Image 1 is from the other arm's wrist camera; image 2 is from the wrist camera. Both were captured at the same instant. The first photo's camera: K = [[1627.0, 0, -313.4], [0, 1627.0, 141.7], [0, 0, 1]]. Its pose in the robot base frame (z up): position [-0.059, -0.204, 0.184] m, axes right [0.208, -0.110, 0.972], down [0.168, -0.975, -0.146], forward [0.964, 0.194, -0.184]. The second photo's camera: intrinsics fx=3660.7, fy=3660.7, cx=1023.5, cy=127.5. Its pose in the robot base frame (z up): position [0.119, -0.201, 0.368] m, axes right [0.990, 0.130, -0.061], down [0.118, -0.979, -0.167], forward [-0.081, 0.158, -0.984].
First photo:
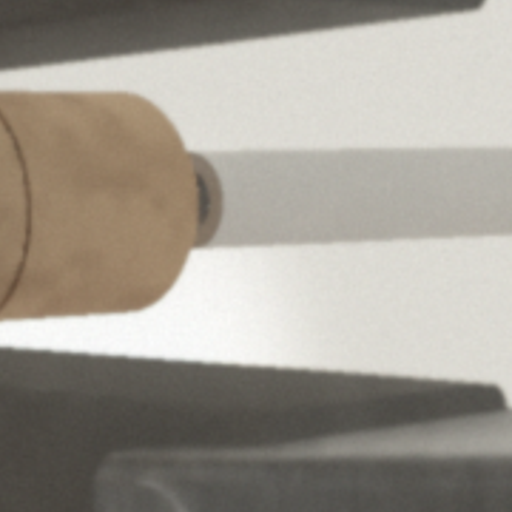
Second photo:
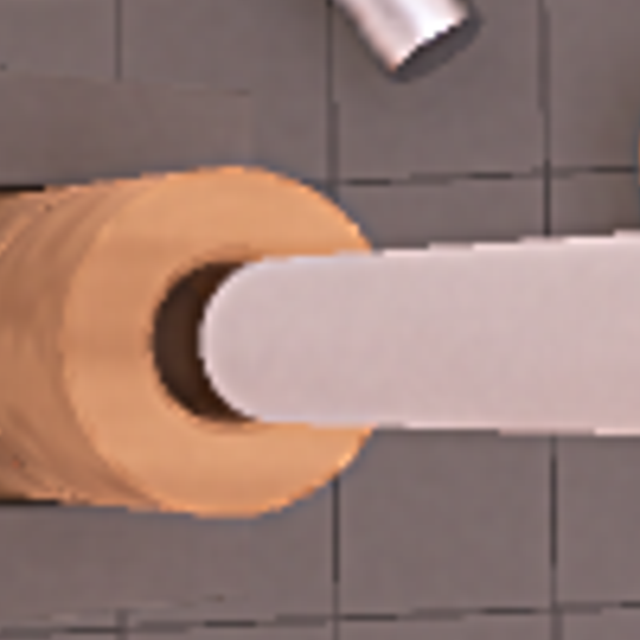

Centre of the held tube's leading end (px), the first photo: [187, 200]
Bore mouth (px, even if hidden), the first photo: [123, 202]
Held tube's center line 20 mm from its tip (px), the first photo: [375, 194]
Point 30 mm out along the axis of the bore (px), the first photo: [407, 193]
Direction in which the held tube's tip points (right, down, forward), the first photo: [-0.91, 0.01, -0.42]
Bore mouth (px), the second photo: [236, 341]
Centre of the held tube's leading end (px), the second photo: [280, 340]
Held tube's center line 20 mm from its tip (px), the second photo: [451, 337]
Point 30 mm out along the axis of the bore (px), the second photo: [491, 336]
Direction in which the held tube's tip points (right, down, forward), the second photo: [-0.54, 0.06, 0.84]
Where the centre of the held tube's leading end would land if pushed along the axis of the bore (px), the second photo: [233, 341]
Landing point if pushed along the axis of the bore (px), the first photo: [124, 202]
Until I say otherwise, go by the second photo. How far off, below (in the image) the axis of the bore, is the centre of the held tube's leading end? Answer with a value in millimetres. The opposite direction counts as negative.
0
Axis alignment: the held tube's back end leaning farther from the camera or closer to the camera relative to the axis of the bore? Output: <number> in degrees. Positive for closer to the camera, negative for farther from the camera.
0
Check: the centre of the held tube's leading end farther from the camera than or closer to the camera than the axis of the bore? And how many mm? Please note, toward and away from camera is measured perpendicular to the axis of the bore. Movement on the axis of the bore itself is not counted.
0 mm
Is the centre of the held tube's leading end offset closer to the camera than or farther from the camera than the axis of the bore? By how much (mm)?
0 mm
